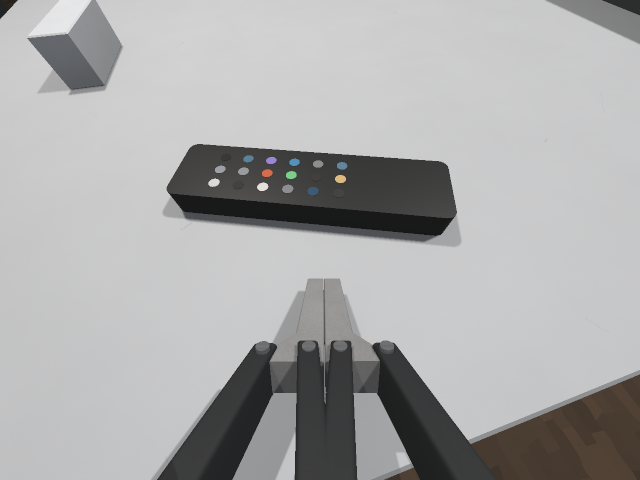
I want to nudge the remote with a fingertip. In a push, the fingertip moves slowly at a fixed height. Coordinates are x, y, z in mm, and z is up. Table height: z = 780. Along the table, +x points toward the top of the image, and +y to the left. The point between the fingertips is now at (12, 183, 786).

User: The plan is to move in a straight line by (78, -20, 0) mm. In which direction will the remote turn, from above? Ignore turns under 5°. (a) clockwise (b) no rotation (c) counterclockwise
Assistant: c

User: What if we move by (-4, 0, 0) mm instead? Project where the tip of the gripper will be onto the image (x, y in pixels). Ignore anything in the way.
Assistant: (323, 297)
